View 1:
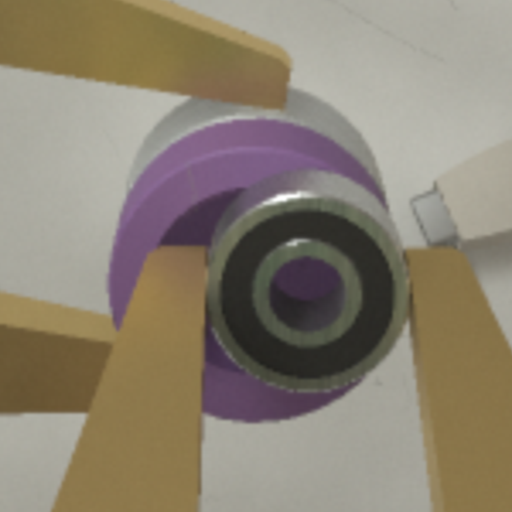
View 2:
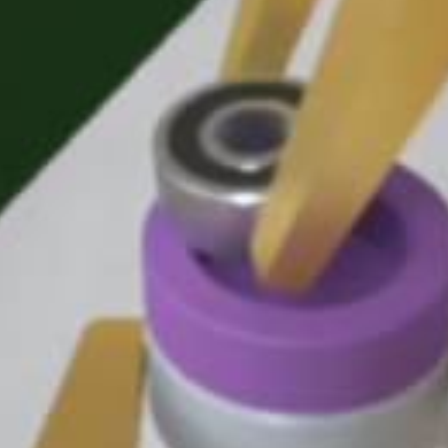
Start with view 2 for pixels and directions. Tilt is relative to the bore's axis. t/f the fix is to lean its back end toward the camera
false

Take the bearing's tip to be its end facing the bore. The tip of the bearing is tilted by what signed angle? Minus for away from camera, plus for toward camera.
-2.7°

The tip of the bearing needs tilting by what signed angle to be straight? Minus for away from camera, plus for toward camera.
+2.7°

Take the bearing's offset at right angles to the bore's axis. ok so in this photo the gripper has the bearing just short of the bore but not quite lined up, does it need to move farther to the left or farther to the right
farther to the right

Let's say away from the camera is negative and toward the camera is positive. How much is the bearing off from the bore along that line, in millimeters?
-5.3 mm

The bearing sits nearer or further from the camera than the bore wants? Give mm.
Further, 5.3 mm.

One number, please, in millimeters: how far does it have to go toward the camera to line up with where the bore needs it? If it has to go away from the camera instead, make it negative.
+5.3 mm

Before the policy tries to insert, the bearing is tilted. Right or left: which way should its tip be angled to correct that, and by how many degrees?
Left, 3.8 degrees
